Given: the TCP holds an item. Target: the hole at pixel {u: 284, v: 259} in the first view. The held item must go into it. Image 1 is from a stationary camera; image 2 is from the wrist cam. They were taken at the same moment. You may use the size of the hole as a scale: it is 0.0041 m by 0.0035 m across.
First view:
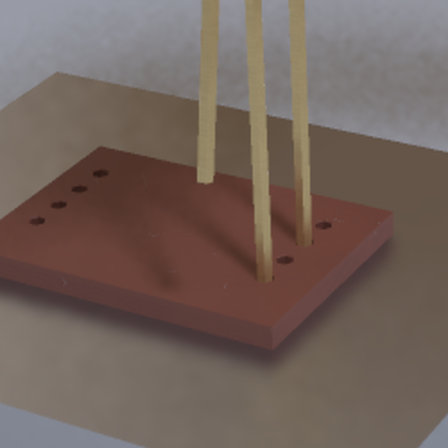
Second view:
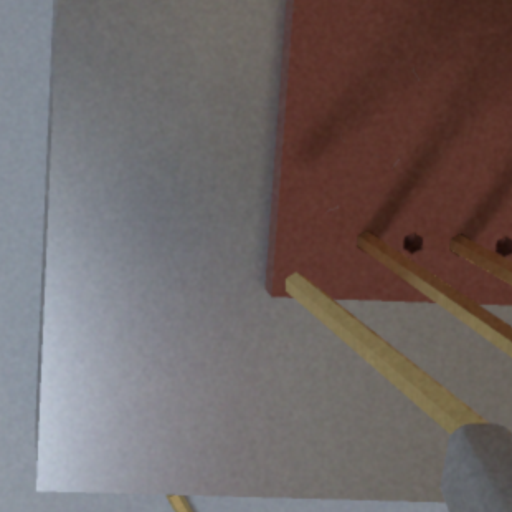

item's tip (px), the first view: (205, 180)
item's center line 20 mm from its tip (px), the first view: (208, 86)
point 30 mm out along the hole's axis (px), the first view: (280, 134)
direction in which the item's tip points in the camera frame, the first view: [-0.01, 0.90, 0.43]
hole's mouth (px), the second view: (413, 243)
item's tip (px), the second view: (295, 283)
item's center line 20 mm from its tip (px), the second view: (346, 326)
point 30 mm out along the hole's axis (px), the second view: (481, 284)
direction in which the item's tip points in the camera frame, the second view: [-0.14, -0.18, 0.97]
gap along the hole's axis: 33.4 mm
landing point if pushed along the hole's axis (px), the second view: (250, 237)
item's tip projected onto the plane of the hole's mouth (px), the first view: (213, 324)
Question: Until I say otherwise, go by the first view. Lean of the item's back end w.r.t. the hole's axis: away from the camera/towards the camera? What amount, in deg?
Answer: 4° away
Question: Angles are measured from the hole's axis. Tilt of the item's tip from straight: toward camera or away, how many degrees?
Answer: Toward, 4°
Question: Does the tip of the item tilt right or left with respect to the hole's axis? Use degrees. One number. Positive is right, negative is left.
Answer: -5
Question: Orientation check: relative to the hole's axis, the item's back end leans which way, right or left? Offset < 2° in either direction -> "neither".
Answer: right
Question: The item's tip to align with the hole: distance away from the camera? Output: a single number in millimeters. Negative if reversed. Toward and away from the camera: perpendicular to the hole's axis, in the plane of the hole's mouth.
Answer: 26.0
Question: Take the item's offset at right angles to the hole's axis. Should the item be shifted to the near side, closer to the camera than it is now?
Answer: No
